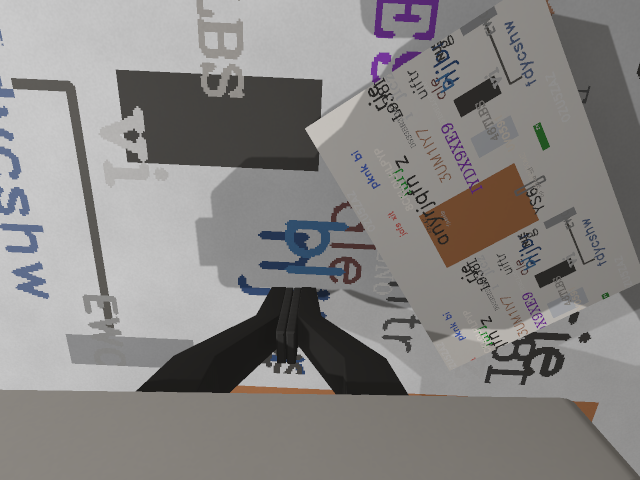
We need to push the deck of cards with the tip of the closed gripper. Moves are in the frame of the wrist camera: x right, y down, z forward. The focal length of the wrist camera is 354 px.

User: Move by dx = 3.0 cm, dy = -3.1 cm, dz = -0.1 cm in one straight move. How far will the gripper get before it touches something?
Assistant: About 2.2 cm

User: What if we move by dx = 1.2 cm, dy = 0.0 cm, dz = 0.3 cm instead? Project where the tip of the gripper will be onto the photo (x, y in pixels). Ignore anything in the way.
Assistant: (328, 299)

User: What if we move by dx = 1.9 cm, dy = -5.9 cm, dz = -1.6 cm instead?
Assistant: (354, 112)

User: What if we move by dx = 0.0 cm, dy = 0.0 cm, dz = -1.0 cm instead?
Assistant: (291, 305)

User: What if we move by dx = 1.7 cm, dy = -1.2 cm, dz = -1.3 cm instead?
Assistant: (345, 267)

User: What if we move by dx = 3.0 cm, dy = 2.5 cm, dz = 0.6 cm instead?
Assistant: (379, 367)

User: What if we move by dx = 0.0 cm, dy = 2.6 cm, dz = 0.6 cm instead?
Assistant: (295, 371)
